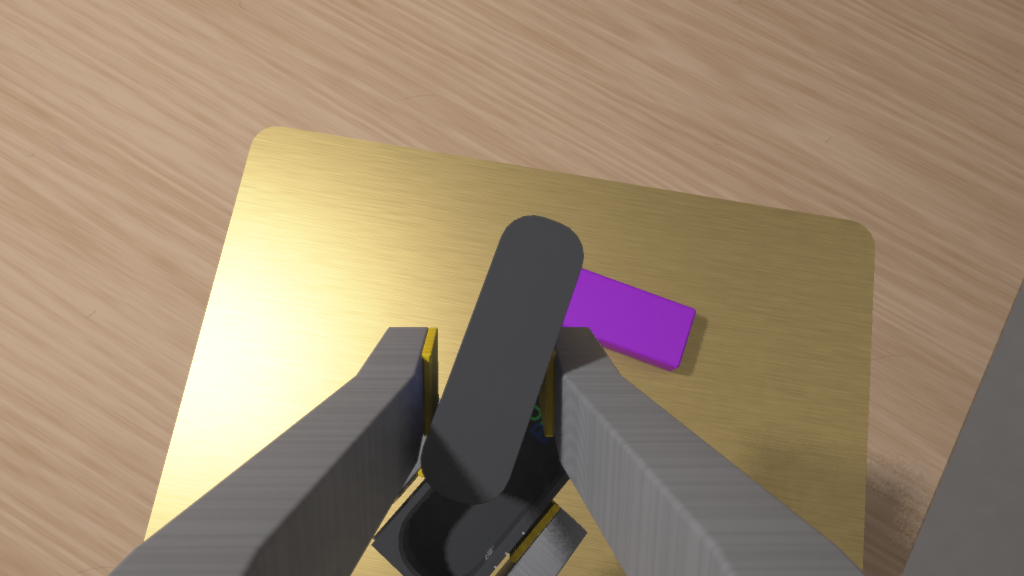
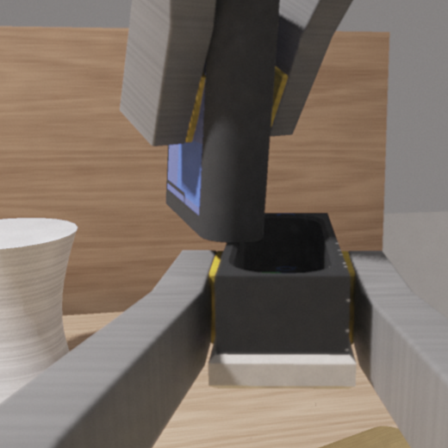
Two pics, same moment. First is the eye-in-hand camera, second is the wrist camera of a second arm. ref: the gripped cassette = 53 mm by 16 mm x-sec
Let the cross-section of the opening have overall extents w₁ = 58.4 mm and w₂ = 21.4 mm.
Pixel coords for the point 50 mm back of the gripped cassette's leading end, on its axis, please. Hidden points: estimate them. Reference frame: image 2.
[219, 30]
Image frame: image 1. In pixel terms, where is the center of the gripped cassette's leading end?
[484, 376]
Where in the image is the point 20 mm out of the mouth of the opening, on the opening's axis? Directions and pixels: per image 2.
[282, 157]
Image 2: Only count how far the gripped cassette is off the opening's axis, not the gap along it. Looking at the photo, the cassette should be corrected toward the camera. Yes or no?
Yes
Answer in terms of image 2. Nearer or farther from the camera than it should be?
farther
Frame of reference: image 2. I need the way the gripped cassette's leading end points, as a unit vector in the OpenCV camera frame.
[-0.07, 0.98, 0.20]
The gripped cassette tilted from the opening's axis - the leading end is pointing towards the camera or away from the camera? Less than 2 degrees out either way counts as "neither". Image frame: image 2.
neither
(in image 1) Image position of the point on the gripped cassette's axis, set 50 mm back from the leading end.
[500, 359]
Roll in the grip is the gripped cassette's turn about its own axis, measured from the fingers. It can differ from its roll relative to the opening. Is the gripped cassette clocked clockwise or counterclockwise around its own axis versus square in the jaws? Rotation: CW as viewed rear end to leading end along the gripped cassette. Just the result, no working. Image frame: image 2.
clockwise
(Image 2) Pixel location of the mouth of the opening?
[282, 238]
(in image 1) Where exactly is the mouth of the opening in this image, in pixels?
[497, 481]
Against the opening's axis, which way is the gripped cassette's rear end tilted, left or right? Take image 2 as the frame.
right
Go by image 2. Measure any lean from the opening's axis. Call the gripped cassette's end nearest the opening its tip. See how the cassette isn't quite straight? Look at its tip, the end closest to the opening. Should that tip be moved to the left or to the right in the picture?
Right
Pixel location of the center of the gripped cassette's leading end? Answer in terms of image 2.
[209, 218]
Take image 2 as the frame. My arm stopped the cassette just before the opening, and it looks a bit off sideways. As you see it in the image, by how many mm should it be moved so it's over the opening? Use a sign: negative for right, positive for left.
-18.9 mm
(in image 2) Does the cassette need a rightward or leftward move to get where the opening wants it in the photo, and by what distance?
Rightward, 18.9 mm
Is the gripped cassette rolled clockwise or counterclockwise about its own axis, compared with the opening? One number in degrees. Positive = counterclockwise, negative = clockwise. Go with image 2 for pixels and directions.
+21.8
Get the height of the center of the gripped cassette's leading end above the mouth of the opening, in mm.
1.3 mm
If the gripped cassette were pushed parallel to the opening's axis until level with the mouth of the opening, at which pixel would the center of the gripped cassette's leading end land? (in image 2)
[209, 222]
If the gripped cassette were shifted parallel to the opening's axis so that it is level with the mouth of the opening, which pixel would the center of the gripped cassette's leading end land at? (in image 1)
[484, 376]
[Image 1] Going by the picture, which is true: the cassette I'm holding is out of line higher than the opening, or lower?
higher
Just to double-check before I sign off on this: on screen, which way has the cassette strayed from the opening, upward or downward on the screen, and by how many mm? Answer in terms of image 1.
Upward, 26.5 mm
